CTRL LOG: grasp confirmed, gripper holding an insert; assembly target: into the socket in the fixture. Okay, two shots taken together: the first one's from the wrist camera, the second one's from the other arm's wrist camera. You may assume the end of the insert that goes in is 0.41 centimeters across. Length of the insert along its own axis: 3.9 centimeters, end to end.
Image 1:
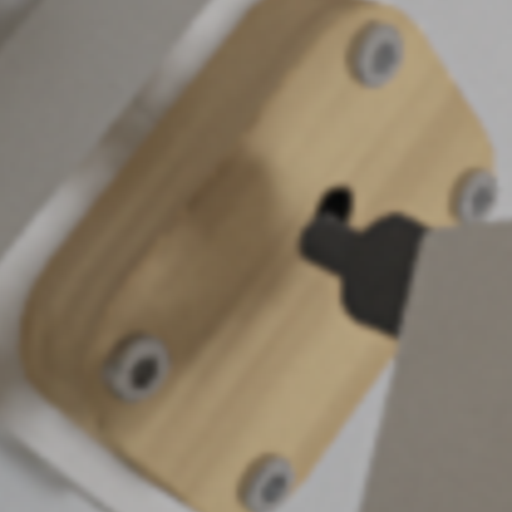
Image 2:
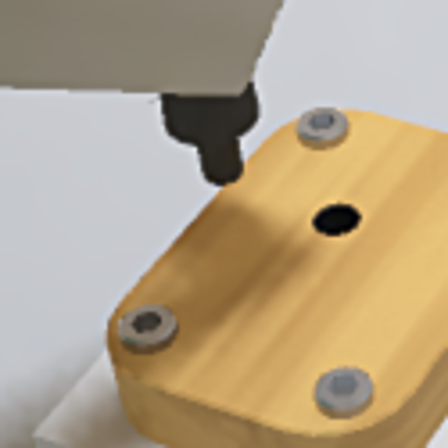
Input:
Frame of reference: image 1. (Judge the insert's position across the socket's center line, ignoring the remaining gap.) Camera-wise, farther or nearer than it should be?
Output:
Nearer
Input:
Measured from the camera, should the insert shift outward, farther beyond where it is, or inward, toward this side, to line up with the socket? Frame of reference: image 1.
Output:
Outward
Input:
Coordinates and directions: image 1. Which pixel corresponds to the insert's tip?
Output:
(316, 238)
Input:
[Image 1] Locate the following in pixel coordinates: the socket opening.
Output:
(334, 211)
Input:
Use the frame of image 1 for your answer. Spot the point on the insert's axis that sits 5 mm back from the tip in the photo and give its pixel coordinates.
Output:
(360, 259)
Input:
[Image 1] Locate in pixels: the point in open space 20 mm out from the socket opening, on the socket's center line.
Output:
(509, 290)
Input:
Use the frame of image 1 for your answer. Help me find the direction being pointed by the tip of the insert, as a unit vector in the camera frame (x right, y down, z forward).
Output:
[-0.77, -0.32, 0.55]
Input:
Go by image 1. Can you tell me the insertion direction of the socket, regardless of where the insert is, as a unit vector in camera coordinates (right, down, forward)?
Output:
[-0.77, -0.32, 0.55]
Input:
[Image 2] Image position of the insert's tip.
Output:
(223, 172)
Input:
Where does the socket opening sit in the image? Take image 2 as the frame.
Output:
(337, 219)
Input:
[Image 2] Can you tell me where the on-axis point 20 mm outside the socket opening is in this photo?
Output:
(312, 67)
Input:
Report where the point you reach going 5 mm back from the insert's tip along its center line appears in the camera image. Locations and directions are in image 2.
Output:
(215, 134)
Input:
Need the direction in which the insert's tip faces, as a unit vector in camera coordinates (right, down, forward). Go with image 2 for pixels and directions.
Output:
[-0.01, 0.76, 0.65]
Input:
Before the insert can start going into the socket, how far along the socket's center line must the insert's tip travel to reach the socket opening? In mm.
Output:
8.0 mm
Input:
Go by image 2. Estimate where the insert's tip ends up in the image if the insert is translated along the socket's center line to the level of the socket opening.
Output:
(235, 231)
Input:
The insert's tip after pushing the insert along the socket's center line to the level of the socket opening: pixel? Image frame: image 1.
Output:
(248, 206)
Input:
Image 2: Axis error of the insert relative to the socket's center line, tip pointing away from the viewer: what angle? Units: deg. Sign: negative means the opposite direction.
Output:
0
